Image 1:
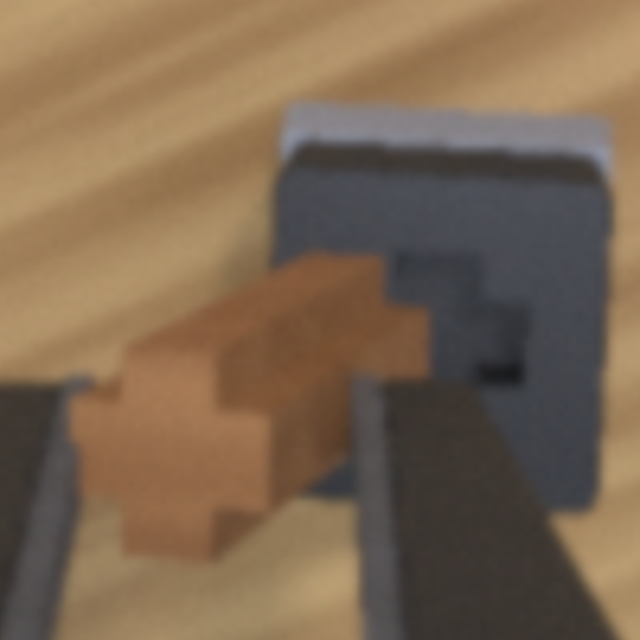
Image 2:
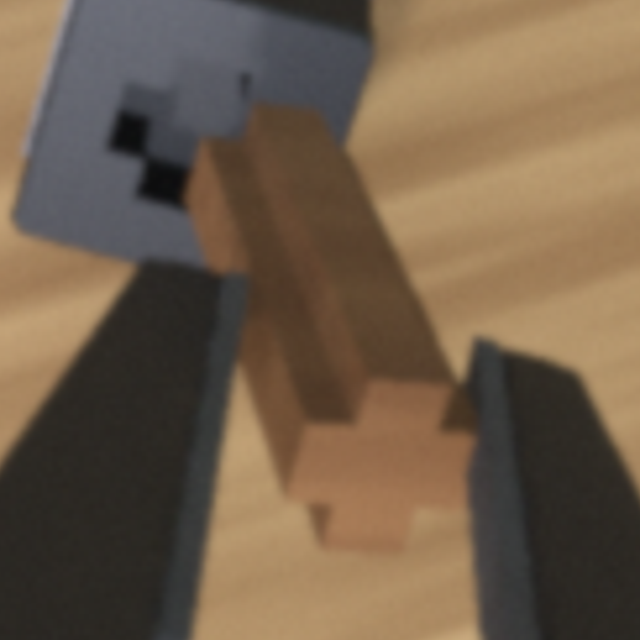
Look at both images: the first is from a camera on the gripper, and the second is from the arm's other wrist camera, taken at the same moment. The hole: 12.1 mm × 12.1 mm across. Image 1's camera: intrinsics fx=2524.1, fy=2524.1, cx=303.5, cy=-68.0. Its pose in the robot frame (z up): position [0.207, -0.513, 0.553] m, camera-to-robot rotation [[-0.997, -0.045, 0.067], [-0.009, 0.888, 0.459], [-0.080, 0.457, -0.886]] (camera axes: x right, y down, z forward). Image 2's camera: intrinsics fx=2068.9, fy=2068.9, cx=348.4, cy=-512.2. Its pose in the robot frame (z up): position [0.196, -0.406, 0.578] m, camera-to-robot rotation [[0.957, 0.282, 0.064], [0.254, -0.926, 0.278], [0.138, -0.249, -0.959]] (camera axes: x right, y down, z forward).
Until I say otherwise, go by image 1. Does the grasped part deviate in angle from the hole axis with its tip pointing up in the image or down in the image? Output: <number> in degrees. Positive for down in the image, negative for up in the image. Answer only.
0.8
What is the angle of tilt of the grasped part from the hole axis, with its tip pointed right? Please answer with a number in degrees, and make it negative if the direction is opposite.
14.1
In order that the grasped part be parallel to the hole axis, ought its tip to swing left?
yes
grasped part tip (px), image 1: (345, 341)
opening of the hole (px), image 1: (436, 341)
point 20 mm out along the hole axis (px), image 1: (430, 412)
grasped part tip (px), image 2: (267, 175)
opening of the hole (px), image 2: (192, 136)
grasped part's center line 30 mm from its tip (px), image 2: (373, 437)
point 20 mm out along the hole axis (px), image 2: (175, 276)
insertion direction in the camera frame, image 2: [-0.02, -0.15, 0.99]
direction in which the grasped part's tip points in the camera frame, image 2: [-0.25, -0.22, 0.94]
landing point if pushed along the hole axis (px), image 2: (268, 159)
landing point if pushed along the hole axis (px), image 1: (347, 333)
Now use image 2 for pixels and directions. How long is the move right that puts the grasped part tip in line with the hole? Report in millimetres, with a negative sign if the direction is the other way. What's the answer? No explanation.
-6
